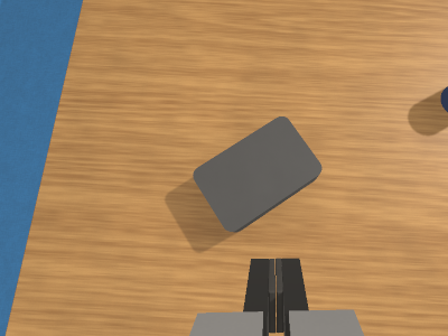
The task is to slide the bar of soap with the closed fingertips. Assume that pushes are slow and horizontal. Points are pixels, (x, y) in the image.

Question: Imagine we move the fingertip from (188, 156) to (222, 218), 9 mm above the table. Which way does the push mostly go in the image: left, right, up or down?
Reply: down

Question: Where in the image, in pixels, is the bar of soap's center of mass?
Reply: (258, 174)

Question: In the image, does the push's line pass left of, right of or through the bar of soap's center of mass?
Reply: Left of it

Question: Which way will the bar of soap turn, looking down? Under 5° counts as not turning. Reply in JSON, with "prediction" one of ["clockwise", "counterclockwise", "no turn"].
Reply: {"prediction": "counterclockwise"}
